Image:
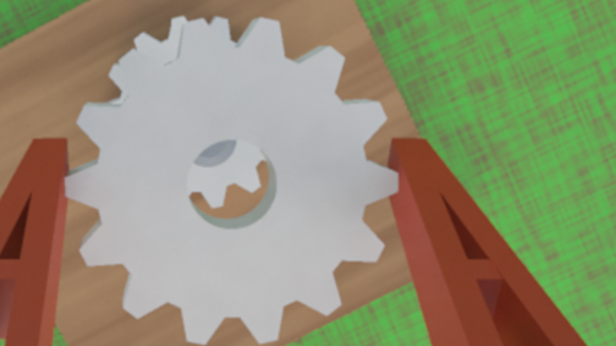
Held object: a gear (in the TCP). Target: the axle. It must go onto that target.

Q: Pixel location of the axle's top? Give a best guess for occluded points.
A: (208, 140)
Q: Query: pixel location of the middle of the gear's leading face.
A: (226, 176)
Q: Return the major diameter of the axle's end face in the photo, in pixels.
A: 35
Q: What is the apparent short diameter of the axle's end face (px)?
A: 35
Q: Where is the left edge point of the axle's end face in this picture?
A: (191, 140)
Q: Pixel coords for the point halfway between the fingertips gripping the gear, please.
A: (228, 160)
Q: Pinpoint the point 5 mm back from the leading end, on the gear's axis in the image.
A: (229, 181)
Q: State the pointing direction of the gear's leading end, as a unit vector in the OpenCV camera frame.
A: [-0.02, -0.14, 0.99]
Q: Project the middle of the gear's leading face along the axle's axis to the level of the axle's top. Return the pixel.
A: (210, 138)
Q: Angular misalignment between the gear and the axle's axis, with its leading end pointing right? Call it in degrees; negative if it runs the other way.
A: -1
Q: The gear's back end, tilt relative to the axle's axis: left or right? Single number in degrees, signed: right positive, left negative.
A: 1
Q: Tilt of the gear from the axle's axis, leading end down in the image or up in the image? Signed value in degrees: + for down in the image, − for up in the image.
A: 2
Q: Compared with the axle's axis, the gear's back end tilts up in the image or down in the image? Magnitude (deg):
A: 2° up
